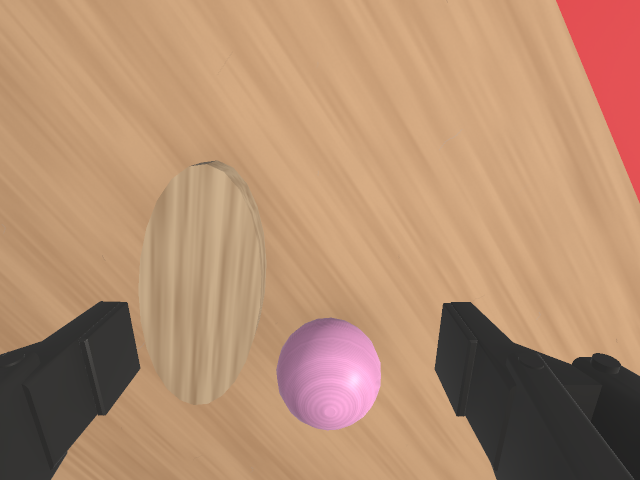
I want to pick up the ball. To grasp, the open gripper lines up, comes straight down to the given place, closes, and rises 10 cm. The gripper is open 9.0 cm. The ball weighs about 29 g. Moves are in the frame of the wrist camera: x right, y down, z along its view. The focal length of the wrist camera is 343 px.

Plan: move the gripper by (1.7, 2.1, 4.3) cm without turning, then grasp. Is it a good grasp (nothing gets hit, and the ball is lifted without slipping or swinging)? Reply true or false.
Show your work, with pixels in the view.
Open fingertips: (230, 357) and (444, 357)
Their height above the table: 2.6 cm
Way in: clear.
The fingers overlap it by 2.0 cm from their tips.
Width at the pads: 4.4 cm
Once gripped, the pads press on it about 10° from head-on.
Weight: about 29 g
Center of mass: (328, 370), 0.9 cm horizontally from the middle of where it's gripped
The pads can hold that.
Answer: true

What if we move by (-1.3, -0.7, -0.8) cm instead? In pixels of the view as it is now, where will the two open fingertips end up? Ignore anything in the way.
(74, 318) and (401, 319)

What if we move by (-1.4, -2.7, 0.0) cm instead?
(86, 245) and (389, 246)

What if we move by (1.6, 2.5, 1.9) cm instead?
(209, 392) and (465, 393)
